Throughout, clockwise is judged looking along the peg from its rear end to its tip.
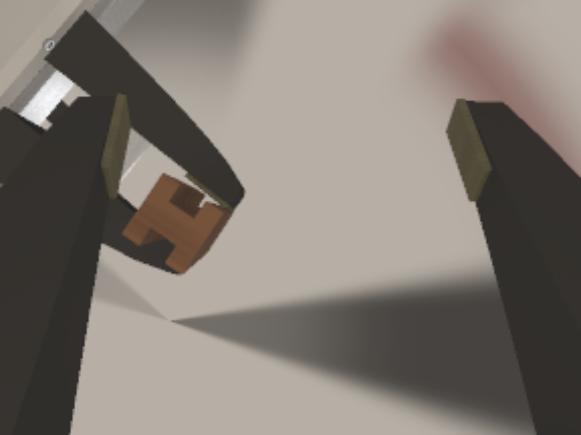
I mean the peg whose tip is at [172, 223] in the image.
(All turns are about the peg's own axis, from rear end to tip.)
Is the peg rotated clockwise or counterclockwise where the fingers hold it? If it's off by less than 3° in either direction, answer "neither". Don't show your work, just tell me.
clockwise
